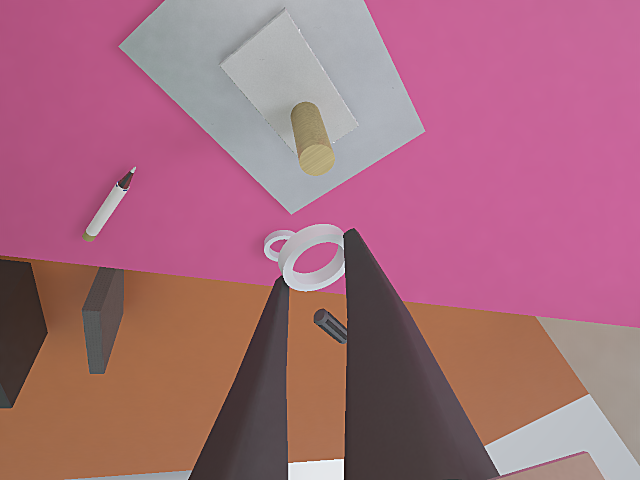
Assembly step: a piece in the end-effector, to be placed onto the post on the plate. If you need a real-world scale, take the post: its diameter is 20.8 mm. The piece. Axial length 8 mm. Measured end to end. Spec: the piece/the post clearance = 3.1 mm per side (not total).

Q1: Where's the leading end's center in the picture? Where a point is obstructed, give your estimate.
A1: [313, 253]
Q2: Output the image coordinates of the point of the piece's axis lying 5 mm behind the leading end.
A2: [316, 259]
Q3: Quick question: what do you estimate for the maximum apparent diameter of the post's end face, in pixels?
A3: 36 px
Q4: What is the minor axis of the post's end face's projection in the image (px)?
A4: 31 px
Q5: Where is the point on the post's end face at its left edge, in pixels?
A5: [299, 164]
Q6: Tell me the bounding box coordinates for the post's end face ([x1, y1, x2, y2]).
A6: [299, 144, 334, 175]
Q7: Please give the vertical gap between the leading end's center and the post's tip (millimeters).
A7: 54.5 mm
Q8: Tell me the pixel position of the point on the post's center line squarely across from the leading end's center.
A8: [333, 223]
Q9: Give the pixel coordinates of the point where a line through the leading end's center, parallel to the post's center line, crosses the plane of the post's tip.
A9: [301, 188]
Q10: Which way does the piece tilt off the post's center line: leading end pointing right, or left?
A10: left
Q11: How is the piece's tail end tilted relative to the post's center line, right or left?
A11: right
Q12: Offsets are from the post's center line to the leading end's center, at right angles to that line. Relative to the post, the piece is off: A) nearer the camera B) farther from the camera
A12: B
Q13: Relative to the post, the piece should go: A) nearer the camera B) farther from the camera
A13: A
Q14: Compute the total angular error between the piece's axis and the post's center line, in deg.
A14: 14°
